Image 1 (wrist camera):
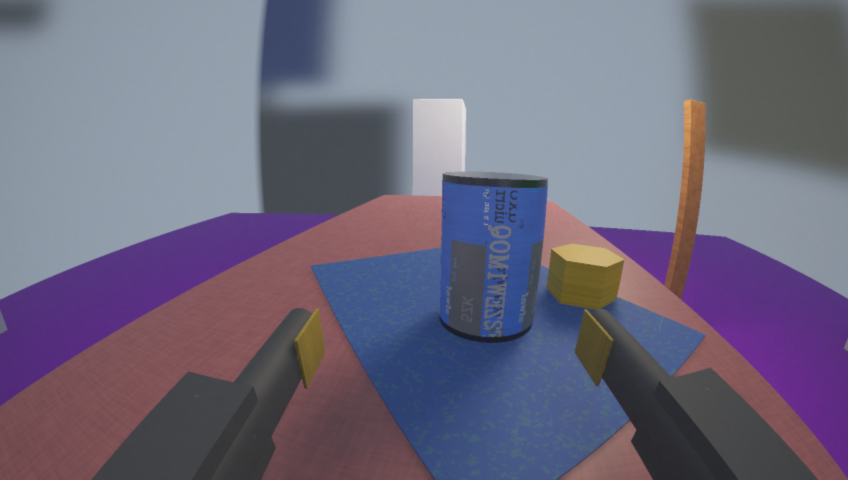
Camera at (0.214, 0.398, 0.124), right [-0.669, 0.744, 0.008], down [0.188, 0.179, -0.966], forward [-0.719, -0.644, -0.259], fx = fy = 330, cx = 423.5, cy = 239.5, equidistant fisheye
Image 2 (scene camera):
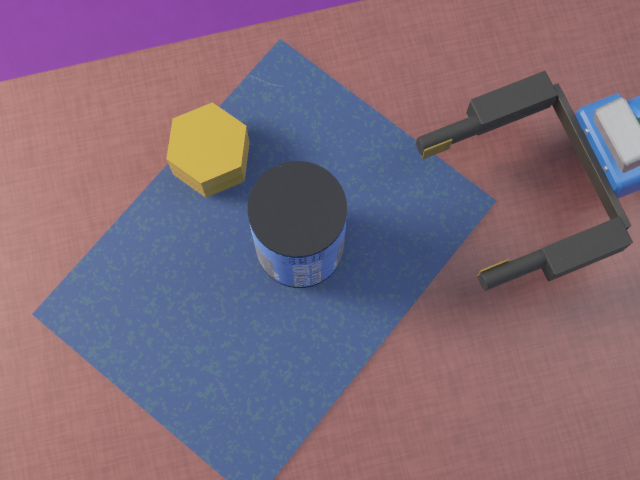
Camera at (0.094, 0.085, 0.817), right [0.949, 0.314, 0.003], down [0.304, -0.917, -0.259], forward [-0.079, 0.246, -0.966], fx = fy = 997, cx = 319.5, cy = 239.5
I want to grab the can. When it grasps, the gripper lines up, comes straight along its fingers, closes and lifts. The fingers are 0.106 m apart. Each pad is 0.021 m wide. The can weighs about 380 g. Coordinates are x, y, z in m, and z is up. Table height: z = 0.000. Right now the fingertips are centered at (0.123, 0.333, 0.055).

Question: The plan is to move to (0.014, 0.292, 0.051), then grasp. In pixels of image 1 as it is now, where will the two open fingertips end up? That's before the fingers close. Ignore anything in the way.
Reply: (426, 257) and (568, 258)

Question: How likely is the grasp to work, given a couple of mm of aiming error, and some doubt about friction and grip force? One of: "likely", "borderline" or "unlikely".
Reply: likely

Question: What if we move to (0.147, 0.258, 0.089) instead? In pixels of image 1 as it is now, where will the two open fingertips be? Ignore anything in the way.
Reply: (210, 230) and (409, 231)

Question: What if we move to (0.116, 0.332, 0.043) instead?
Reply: (338, 349) and (577, 348)

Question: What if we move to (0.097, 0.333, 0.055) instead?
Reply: (370, 311) and (593, 309)

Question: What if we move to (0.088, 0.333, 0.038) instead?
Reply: (387, 335) and (591, 331)

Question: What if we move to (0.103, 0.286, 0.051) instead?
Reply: (310, 292) and (506, 296)

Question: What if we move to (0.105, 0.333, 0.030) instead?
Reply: (361, 363) and (578, 360)

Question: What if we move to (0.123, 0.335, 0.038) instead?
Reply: (330, 367) and (574, 366)

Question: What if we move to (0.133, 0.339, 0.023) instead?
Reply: (321, 407) and (568, 407)
